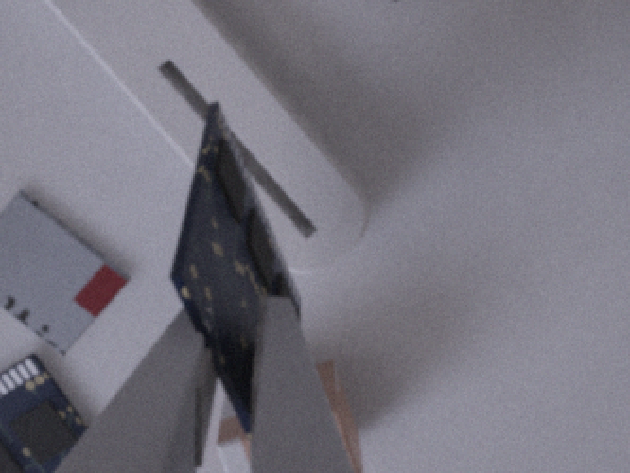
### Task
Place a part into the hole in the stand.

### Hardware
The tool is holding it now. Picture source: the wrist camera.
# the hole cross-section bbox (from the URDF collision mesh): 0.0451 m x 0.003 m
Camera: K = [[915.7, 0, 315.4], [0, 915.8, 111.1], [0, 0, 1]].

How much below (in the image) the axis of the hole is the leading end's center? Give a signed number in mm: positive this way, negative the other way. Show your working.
Leading end at (257, 205), hole at (239, 150)
Gap along the axis ≈ 14.7 mm
Pushed straight in, it lands at (261, 186)
Its miss has a component of 36.2 px toward the bottom of the picture
Scale that way ≈ 4.93 px/mm
Offset = 36.2 / 4.93 = 7.3 mm
Answer: 7.3
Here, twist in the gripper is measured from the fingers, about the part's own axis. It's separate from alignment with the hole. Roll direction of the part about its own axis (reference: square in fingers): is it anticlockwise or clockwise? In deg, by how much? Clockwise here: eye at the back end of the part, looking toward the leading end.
Anticlockwise, 21°
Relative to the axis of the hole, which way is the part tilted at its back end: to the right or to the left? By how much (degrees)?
0°
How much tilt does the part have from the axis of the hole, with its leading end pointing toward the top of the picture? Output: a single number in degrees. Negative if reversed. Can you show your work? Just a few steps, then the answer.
Leading end at (257, 205)
50 mm back along its center line: (240, 394)
If it were straight, that would be at (239, 304)
The difference has a component of 95.7 px toward the bottom of the picture
At about 7.22 px/mm, that's 95.7 / 7.22 = 13.3 mm
Its back end leans asin(13.3 / 50) = 15° that way, so its leading end points toward the top of the picture
Answer: 15
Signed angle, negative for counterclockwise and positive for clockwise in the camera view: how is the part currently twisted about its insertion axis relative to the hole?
21°
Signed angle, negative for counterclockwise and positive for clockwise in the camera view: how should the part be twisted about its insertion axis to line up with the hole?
-21°
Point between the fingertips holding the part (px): (240, 329)
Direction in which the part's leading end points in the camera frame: [-0.01, -0.41, 0.91]
